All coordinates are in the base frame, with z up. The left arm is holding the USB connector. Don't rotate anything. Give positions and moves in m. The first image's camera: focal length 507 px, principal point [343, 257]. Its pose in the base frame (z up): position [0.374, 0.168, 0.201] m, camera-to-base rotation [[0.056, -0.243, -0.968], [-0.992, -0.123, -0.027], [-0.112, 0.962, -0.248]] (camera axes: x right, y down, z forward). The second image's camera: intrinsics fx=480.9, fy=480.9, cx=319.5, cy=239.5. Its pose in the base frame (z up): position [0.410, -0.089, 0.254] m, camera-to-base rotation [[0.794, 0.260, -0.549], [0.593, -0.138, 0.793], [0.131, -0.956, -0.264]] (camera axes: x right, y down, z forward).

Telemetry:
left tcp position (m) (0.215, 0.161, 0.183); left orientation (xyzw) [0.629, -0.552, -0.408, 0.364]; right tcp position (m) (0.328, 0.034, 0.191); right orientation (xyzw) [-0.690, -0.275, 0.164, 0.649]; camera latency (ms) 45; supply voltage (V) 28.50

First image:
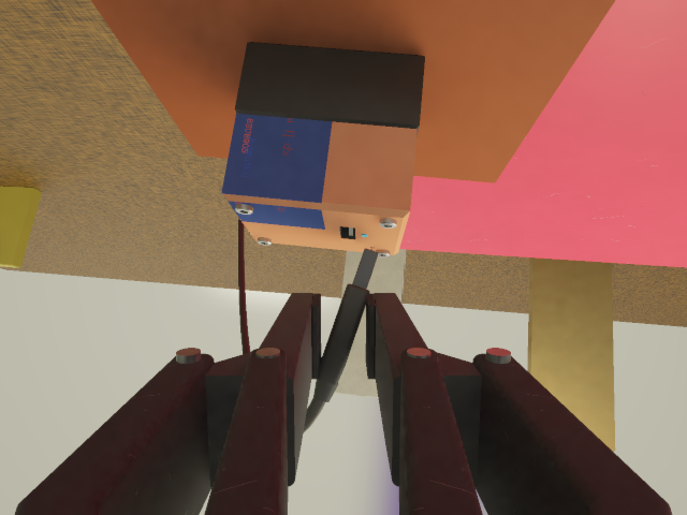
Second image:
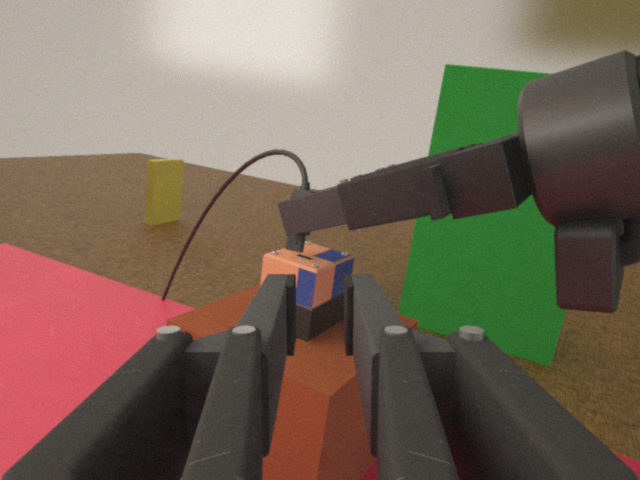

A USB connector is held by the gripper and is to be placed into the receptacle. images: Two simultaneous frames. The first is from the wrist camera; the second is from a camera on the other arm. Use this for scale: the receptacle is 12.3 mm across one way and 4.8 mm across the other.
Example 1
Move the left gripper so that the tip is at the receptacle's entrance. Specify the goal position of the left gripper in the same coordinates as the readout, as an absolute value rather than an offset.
(0.219, 0.169, 0.178)
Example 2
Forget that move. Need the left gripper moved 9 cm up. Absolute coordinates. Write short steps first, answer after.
Now at (0.215, 0.161, 0.183)
Move by (0.000, 0.000, 0.090)
x: 0.215 + 0.000 = 0.215
y: 0.161 + 0.000 = 0.161
z: 0.183 + 0.090 = 0.273
=> (0.215, 0.161, 0.273)
